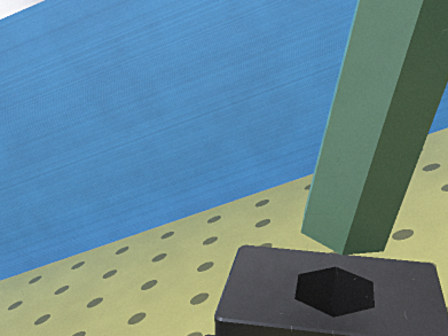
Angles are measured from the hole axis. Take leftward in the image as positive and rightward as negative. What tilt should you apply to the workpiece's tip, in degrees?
-9°

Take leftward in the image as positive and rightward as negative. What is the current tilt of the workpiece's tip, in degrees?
9°
